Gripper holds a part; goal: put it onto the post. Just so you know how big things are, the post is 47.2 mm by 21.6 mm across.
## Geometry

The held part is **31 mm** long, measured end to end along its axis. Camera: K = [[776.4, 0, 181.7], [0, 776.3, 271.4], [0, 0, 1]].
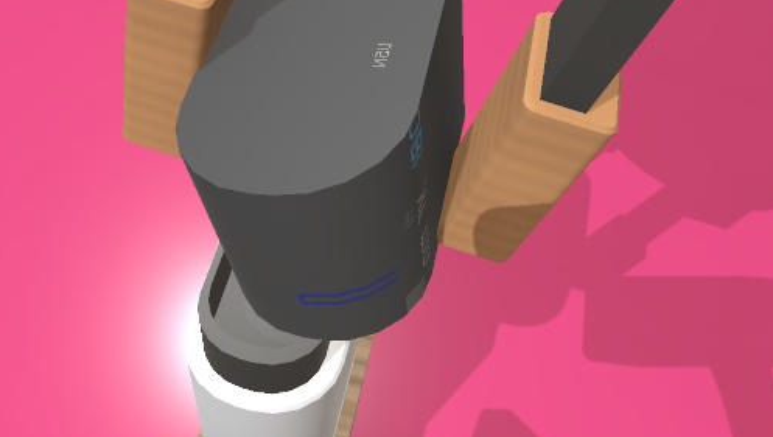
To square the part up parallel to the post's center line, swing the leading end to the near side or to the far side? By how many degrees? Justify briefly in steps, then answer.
If it were straight, the part would be seen about 39° from end-on
It's seen about 40° from end-on
Its upper end leans 40 - 39 = 1° to the far side, so its leading end points to the near side
=> 1° to the far side
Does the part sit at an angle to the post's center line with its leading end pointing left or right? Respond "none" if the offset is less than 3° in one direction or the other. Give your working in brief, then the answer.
Leading end at [355, 186]
30 mm back along its center line: [323, 25]
If it were straight, that would be at [378, 23]
The difference has a component of 55.0 px left
At about 8.68 px/mm, that's 55.0 / 8.68 = 6.3 mm
Its upper end leans asin(6.3 / 30) = 12° that way, so its leading end points right
=> right
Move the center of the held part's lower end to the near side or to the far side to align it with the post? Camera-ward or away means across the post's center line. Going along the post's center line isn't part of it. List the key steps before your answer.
Leading end at [355, 186], post at [286, 239]
Gap along the axis ≈ 16.4 mm
Pushed straight on, it lands at [346, 248]
Its miss has a component of 4.4 px to the near side
Scale that way ≈ 4.91 px/mm
Offset = 4.4 / 4.91 = 0.9 mm
=> far side
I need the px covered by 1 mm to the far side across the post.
4.9
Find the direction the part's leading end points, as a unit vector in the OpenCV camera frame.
[0.30, 0.55, 0.78]
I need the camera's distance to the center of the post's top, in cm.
13.2 cm
